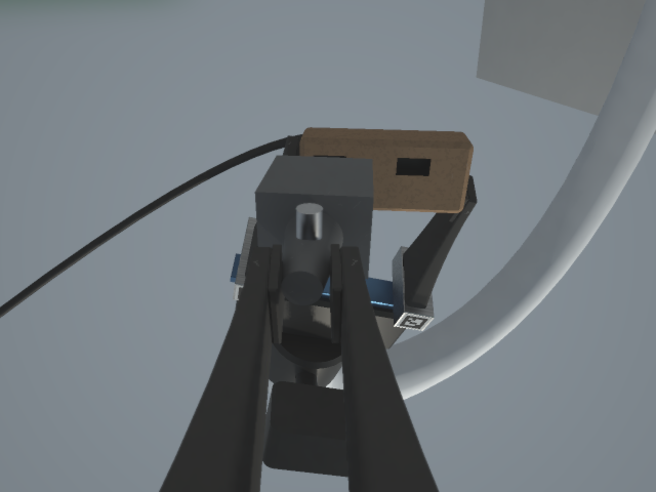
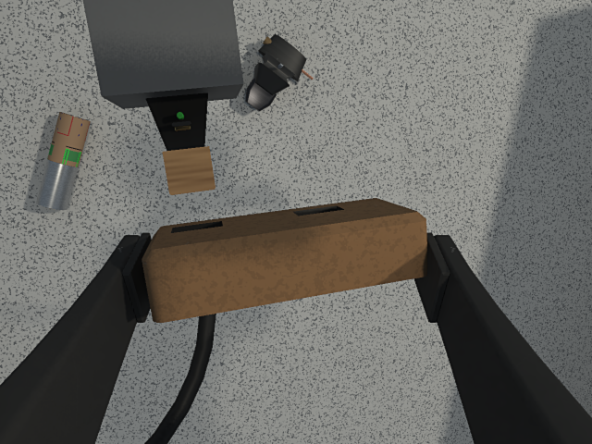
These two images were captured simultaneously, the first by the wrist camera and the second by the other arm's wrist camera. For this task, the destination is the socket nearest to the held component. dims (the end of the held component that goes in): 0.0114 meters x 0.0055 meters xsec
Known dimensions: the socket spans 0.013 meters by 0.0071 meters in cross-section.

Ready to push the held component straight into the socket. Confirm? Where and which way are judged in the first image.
Not yet. Move the held component 1.0 mm away from the camera. Then slide it straight in.
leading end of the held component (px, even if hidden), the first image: (328, 170)
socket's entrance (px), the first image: (329, 164)
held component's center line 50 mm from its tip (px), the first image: (316, 227)
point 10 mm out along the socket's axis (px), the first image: (328, 173)
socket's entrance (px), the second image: (197, 226)
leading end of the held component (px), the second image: (193, 191)
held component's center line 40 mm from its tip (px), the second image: (166, 27)
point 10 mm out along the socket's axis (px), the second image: (191, 188)
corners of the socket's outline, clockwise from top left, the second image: (172, 227), (221, 221), (223, 226), (170, 233)
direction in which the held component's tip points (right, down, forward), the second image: [0.12, 0.98, 0.18]
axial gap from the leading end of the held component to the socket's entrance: 9.2 mm
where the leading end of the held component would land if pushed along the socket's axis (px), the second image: (198, 226)
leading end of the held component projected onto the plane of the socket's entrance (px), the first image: (330, 162)
